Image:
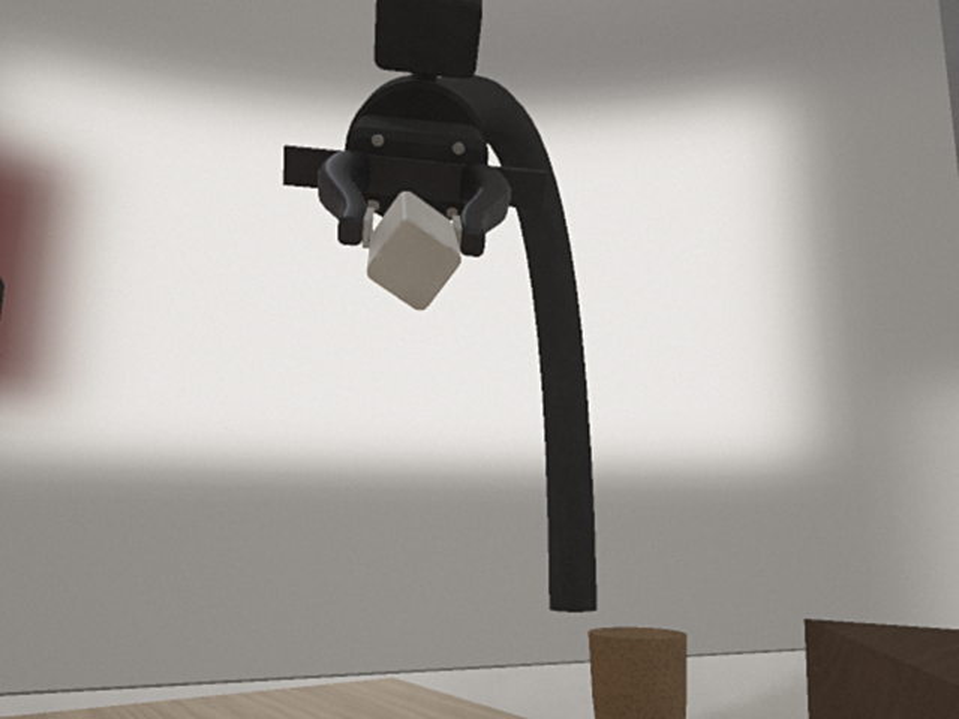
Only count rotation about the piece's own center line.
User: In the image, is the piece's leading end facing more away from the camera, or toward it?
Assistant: Toward

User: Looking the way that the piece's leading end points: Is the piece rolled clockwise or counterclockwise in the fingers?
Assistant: Counterclockwise
